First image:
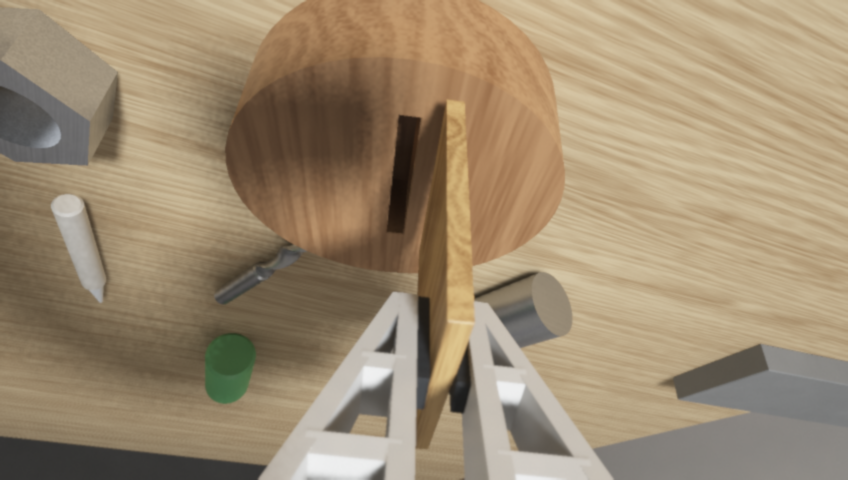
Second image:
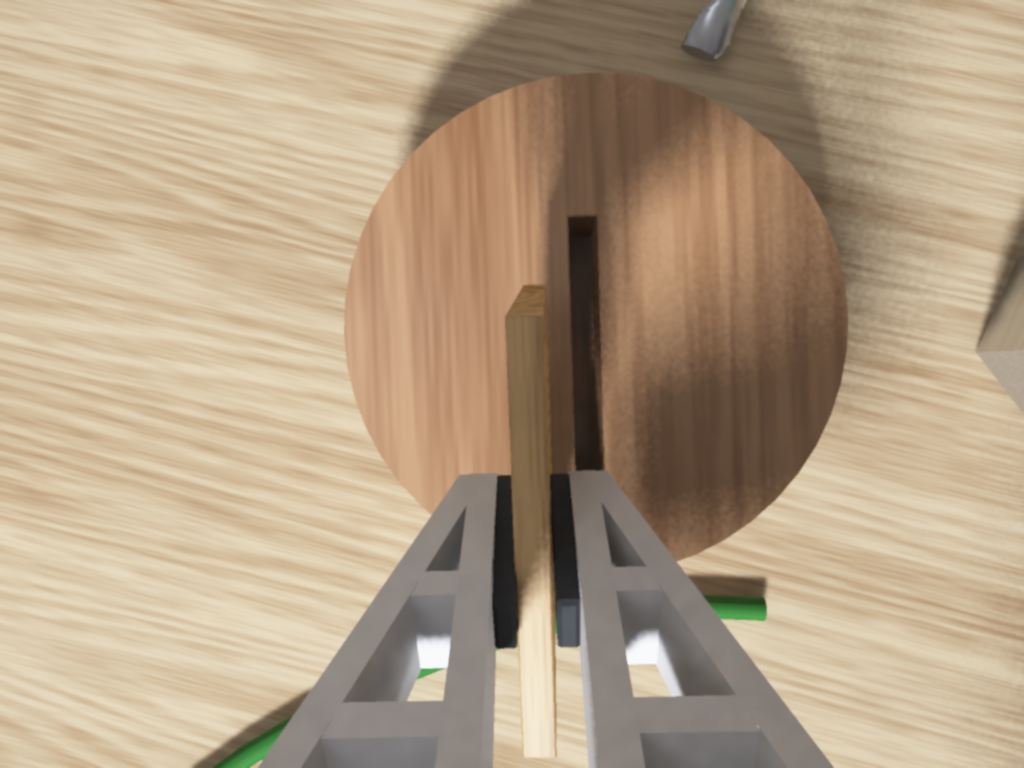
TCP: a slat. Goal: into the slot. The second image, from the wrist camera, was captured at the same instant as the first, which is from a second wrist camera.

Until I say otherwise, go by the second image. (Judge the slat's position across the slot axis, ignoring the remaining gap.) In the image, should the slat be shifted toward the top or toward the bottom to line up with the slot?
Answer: Toward the top
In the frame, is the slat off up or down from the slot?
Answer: down
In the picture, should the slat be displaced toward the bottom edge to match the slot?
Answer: No
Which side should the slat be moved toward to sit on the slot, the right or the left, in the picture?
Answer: right
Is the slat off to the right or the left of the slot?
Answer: It's off to the left.
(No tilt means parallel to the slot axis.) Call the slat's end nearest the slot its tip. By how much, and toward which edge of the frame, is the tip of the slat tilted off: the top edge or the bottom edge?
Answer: 9.8° toward the top edge
